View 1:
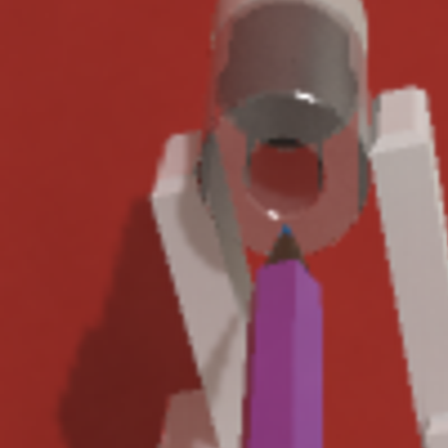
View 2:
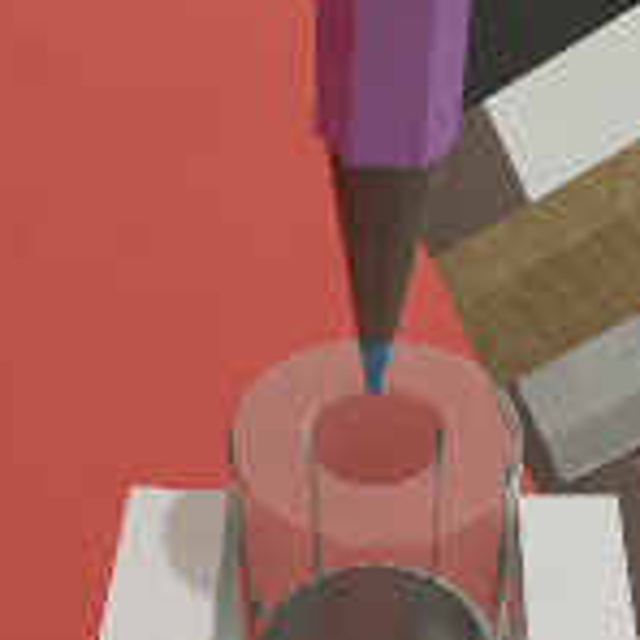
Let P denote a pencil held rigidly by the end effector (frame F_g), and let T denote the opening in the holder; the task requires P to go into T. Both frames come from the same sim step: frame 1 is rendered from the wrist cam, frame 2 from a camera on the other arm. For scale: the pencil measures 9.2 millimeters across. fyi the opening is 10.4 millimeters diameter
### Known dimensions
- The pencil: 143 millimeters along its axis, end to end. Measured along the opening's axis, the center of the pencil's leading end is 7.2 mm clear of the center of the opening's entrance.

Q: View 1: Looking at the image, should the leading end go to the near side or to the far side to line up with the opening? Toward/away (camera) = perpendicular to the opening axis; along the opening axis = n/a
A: Near side

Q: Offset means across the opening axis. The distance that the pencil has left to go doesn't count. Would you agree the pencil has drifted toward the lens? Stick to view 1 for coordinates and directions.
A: No

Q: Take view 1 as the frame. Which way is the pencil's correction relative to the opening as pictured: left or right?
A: Left

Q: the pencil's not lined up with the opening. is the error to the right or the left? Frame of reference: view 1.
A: to the right

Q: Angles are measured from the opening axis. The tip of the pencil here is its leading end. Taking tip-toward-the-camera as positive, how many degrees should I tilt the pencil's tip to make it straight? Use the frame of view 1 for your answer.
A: 8.1 degrees

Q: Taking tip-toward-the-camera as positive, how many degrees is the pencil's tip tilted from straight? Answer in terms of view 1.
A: -8.1 degrees
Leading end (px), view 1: [286, 228]
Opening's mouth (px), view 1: [283, 179]
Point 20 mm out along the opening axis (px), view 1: [280, 262]
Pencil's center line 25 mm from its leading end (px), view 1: [284, 312]
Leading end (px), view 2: [372, 390]
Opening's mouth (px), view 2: [374, 433]
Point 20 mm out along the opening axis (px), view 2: [374, 222]
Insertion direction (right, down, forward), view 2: [-0.02, 0.61, 0.79]
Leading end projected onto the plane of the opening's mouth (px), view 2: [372, 459]
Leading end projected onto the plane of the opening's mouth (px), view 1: [287, 199]

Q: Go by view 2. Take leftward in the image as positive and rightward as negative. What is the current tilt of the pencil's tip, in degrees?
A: 2.6°

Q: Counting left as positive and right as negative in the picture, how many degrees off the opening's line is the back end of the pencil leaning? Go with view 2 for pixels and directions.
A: -2.6°
